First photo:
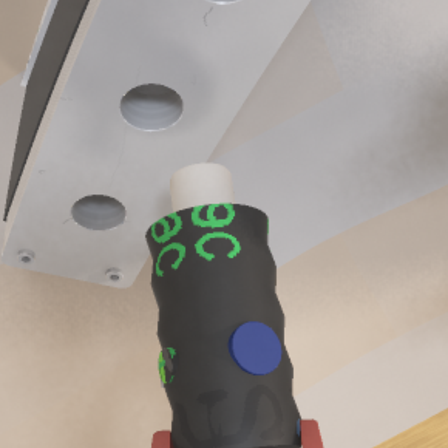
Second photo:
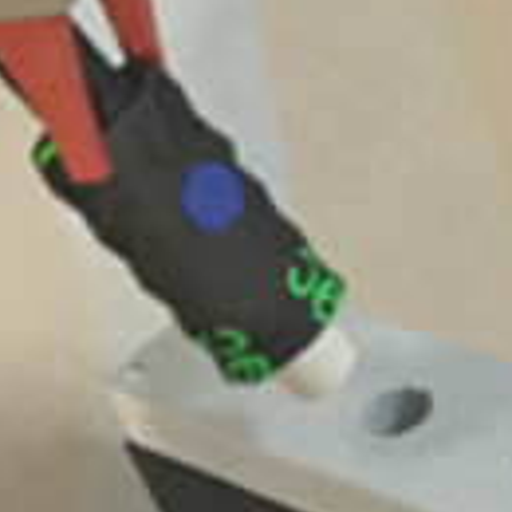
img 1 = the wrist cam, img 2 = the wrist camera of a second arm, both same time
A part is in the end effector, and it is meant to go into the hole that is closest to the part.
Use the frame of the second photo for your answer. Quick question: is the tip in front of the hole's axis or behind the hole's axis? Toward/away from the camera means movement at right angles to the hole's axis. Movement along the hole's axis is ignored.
in front
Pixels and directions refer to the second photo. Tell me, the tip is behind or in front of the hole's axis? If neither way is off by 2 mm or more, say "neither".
in front
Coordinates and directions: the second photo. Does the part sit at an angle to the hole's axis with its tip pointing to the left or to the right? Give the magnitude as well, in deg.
right, 17 degrees
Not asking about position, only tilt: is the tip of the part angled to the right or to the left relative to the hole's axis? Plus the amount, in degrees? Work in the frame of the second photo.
right, 17 degrees
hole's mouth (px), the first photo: (151, 108)
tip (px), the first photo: (199, 176)
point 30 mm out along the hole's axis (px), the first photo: (148, 228)
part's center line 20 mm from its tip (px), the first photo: (214, 278)
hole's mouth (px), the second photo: (395, 410)
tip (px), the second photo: (324, 374)
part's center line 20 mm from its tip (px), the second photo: (240, 279)
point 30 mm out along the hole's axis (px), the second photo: (336, 252)
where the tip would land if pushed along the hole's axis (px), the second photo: (354, 449)
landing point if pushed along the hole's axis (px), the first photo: (198, 121)
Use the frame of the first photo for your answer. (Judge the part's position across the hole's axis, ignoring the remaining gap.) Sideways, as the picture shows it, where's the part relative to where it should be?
Too far right
